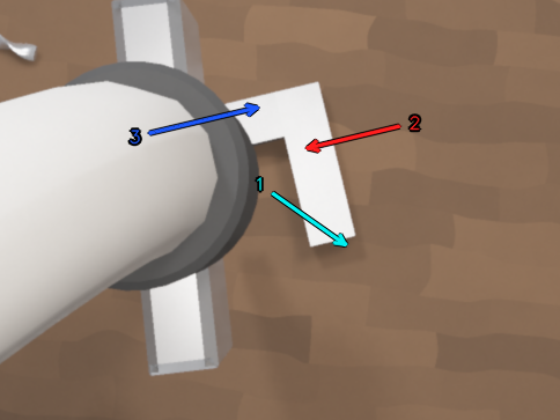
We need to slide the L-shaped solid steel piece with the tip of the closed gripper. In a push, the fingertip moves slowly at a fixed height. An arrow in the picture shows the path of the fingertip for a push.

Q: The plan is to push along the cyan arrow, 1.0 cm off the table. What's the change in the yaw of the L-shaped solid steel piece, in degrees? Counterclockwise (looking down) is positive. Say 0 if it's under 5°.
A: 20
